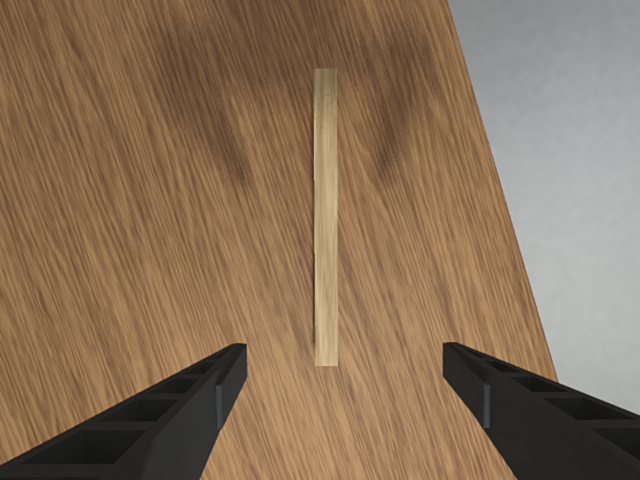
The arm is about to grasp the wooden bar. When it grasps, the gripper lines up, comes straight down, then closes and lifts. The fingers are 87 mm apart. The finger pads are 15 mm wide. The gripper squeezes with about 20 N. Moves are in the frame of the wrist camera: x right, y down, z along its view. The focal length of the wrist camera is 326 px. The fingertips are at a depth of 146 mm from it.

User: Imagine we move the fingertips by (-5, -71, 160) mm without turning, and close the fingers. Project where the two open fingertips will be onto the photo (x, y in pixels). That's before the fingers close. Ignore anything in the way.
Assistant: (280, 221) and (372, 220)

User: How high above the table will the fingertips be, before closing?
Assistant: 11 mm

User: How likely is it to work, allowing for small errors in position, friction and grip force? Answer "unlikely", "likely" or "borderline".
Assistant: likely

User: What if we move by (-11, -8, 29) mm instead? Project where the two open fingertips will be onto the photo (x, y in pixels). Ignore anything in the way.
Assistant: (239, 325) and (401, 324)

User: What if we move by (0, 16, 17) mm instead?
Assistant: (255, 378) and (429, 377)
